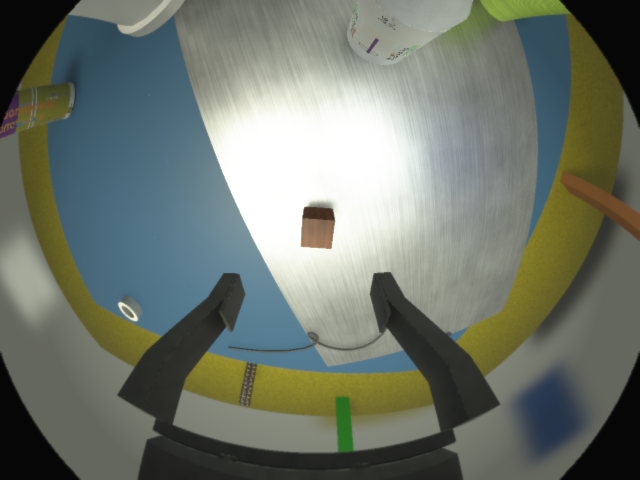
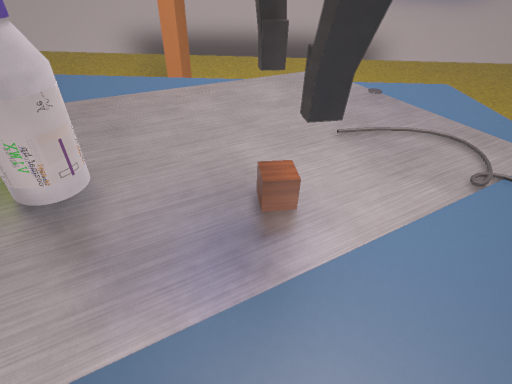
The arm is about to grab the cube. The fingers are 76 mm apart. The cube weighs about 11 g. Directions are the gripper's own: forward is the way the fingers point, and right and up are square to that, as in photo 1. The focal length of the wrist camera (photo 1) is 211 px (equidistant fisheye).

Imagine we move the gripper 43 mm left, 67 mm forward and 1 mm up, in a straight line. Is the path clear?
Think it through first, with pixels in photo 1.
Path of the gripper's tip: [305, 285] to [259, 230]
Height above the table: 85 mm to 18 mm
After 70 mm, a finger hits the cube at [309, 225].
Answer: No.
